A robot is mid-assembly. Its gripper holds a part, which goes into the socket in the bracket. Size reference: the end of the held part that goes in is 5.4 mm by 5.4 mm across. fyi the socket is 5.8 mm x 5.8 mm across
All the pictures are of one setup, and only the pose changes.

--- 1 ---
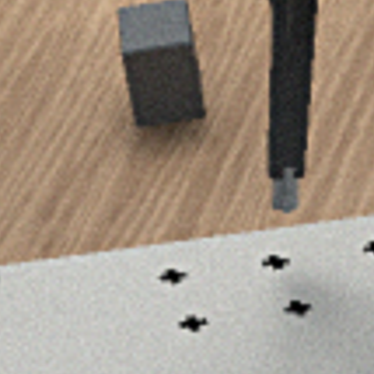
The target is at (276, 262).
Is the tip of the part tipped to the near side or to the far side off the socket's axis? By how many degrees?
near side, 8 degrees
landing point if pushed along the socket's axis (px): (284, 260)

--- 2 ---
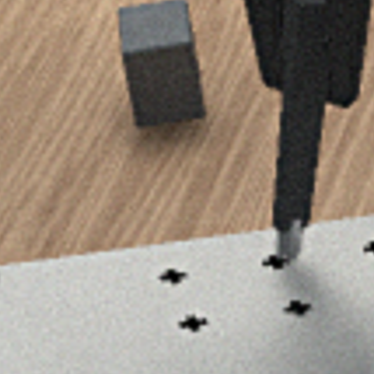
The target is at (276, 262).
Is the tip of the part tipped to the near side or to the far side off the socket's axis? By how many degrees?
far side, 2 degrees
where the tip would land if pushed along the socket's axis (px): (287, 263)

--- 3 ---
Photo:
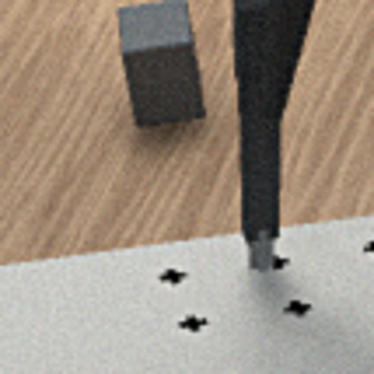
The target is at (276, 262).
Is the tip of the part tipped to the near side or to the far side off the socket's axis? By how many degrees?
0 degrees
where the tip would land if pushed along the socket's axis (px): (260, 268)

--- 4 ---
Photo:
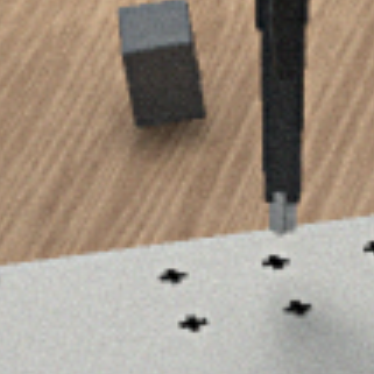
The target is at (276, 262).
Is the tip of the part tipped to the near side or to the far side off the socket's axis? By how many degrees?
0 degrees
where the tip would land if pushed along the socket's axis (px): (282, 279)

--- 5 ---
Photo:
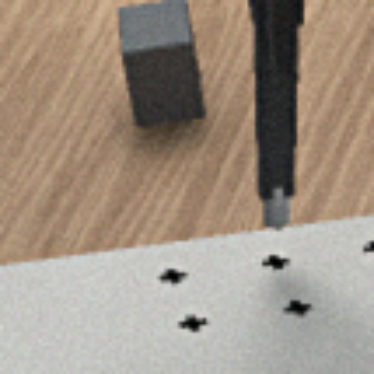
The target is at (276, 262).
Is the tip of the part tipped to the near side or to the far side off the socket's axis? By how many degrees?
0 degrees
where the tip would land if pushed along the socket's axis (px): (276, 262)

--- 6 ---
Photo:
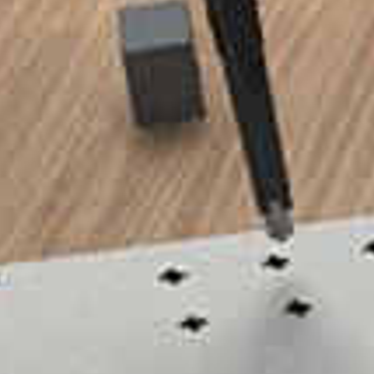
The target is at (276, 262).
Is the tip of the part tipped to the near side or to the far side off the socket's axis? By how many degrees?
far side, 4 degrees
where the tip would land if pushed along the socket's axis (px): (281, 274)

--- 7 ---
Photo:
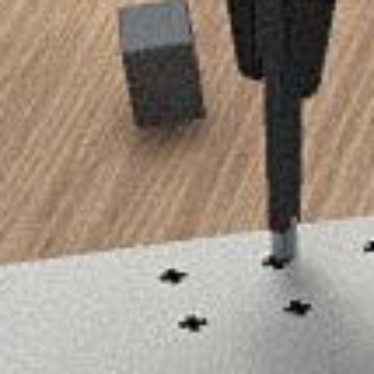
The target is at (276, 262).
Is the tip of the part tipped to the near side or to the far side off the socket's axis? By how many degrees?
near side, 3 degrees
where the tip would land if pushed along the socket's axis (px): (284, 257)

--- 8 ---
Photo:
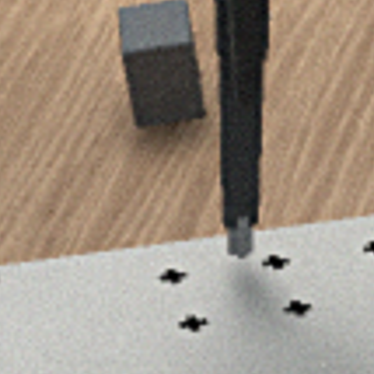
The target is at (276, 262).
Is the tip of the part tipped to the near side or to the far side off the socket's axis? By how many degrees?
far side, 2 degrees
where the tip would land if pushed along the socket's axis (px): (240, 266)
